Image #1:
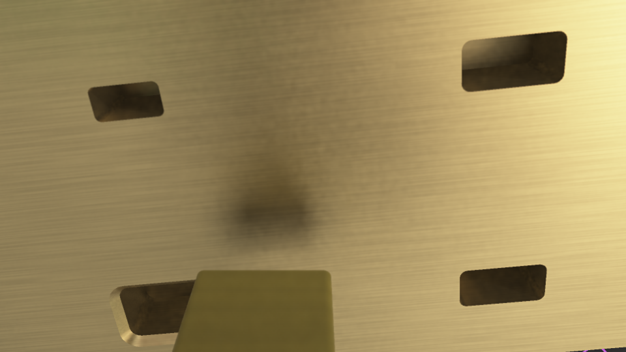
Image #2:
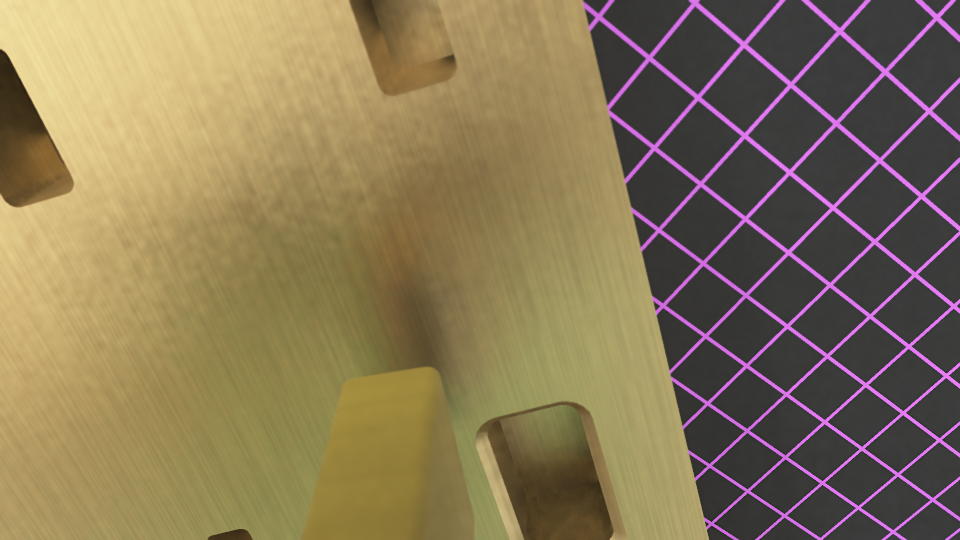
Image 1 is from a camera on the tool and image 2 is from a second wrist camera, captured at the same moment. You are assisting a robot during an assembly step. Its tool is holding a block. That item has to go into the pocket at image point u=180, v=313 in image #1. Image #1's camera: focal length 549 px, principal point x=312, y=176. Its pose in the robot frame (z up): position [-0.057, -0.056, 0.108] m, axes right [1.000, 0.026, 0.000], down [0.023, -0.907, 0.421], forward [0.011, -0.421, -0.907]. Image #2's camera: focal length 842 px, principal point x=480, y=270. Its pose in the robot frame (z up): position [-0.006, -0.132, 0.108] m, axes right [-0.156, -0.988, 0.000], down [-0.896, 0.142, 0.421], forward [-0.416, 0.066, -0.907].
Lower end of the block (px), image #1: x=265, y=295
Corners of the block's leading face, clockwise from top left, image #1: x=196, y=269, x=331, y=269, x=330, y=319, x=202, y=319
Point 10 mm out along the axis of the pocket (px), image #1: x=169, y=347
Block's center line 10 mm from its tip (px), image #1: x=260, y=334
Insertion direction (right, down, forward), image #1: [0.00, -0.42, 0.91]
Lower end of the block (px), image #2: x=411, y=455
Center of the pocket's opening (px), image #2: x=553, y=492
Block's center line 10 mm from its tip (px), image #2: x=404, y=516
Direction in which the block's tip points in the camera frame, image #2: [0.00, -0.42, 0.91]
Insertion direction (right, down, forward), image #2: [0.00, -0.42, 0.91]
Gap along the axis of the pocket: 13 mm
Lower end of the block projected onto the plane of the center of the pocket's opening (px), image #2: x=418, y=391
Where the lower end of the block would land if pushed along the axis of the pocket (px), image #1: x=270, y=253
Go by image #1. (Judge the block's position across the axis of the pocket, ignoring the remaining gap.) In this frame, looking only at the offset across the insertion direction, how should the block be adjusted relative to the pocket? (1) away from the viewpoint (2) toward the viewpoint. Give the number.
1
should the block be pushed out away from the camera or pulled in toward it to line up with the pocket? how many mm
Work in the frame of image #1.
pushed out away from the camera, 19 mm
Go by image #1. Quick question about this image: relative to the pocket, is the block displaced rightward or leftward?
It's displaced rightward.
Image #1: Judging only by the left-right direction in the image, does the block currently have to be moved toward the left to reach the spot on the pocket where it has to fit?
Yes
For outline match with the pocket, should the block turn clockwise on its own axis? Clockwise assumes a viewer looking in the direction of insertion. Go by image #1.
No
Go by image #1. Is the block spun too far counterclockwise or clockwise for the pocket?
Clockwise
